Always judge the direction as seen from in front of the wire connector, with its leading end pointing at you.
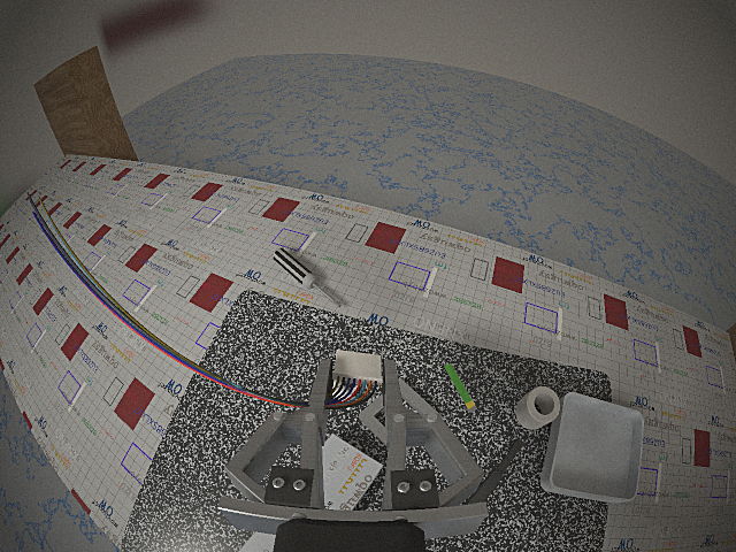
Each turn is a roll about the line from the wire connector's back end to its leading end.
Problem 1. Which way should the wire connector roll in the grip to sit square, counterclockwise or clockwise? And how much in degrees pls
clockwise, 9°
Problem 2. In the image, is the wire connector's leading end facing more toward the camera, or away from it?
away
